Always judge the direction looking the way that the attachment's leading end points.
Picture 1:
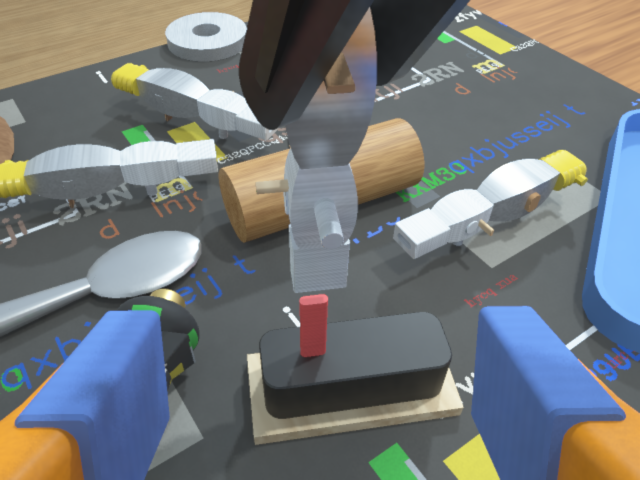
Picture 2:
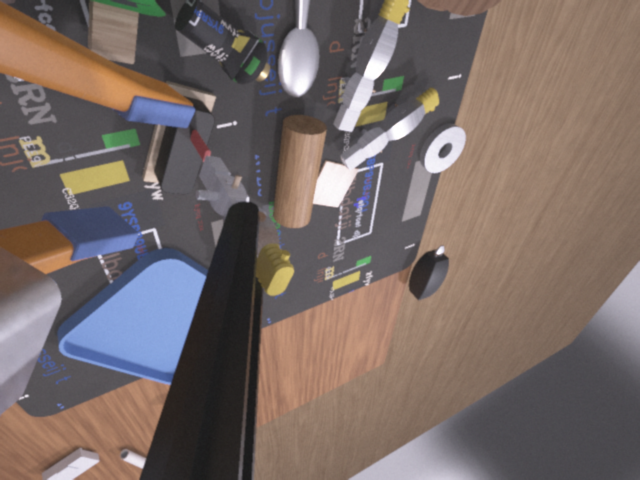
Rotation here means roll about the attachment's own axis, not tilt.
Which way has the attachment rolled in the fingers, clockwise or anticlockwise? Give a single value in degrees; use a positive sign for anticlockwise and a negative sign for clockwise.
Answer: -28
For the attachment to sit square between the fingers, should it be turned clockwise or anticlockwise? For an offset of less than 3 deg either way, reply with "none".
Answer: anticlockwise
